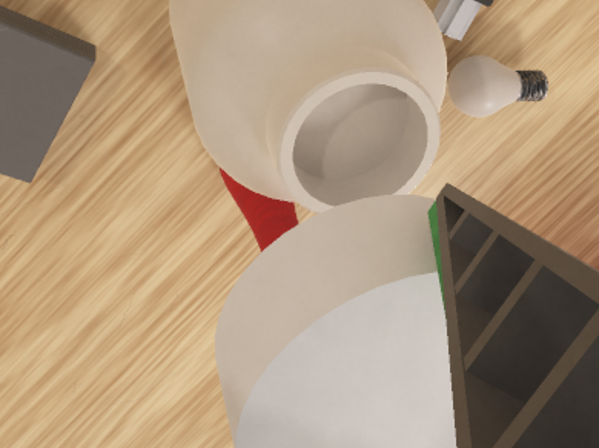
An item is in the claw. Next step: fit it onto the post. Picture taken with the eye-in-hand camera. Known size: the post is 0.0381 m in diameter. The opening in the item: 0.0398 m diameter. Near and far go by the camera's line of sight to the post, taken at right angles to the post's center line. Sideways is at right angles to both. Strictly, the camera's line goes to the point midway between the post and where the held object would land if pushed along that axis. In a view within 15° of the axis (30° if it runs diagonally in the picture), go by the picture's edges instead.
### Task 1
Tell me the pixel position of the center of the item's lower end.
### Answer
x=364, y=317
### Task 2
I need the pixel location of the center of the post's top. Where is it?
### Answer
x=362, y=148
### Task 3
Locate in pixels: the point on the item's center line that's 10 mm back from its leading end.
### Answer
x=388, y=368
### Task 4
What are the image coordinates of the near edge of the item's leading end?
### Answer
x=304, y=219
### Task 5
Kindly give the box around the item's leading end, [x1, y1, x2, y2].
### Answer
[214, 193, 495, 423]
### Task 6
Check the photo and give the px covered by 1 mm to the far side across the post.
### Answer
3.7
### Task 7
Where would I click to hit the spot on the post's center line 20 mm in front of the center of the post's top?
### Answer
x=392, y=197
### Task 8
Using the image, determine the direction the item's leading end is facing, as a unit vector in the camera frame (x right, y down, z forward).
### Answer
[-0.34, -0.46, 0.82]
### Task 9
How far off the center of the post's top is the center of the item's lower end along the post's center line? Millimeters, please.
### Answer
55.9 mm
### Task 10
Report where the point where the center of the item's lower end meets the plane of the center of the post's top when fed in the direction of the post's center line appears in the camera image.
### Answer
x=282, y=136
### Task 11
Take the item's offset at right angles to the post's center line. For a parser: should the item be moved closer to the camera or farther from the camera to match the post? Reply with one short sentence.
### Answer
It should be moved farther from the camera.
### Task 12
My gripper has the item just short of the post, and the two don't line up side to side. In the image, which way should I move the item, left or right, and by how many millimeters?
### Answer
Right, 13.7 mm
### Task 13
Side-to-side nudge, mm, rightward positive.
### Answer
13.7 mm
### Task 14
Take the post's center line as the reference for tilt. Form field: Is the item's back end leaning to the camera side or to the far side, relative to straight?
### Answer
The back end leans 2° to the far side.
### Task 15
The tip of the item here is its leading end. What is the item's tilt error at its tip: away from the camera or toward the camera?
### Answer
The tip is off by 2° toward the camera.
